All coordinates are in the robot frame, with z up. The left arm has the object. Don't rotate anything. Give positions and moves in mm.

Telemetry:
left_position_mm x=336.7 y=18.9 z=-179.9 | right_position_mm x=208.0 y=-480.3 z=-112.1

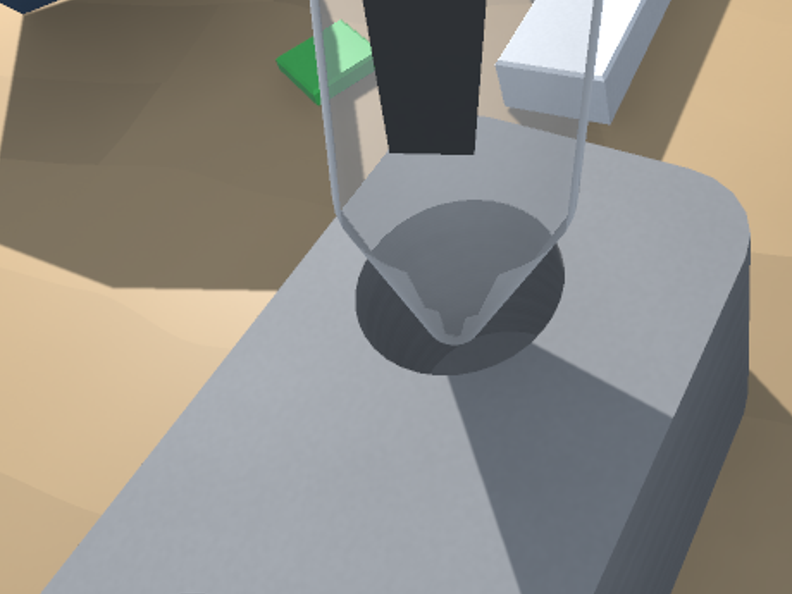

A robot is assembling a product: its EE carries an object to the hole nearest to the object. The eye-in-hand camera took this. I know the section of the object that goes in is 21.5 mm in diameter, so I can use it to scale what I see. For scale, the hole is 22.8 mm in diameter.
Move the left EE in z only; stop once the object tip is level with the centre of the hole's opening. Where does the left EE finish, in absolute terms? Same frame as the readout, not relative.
x=336.7 y=18.9 z=-180.6

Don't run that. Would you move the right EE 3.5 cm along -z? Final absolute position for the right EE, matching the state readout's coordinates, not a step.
x=208.0 y=-480.3 z=-147.1
